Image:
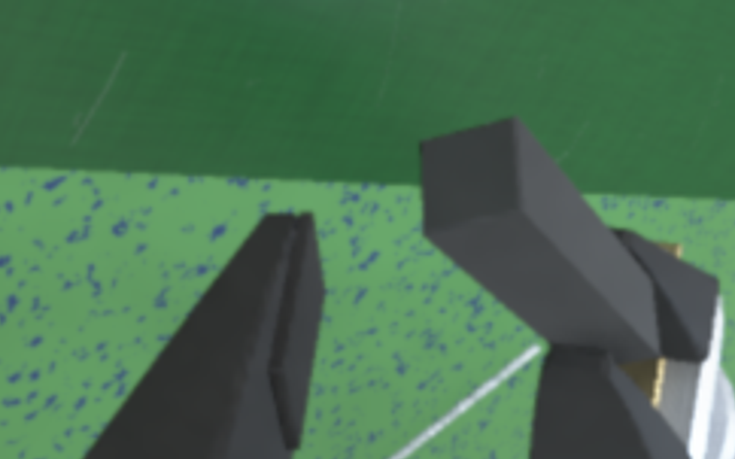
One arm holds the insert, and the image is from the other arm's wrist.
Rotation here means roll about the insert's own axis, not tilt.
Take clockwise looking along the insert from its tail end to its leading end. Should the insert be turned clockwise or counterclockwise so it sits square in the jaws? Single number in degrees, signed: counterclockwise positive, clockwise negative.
16

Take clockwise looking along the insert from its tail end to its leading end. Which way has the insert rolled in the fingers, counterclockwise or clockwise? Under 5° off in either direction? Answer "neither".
clockwise

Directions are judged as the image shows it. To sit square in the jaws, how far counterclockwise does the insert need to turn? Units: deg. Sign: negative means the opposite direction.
-16
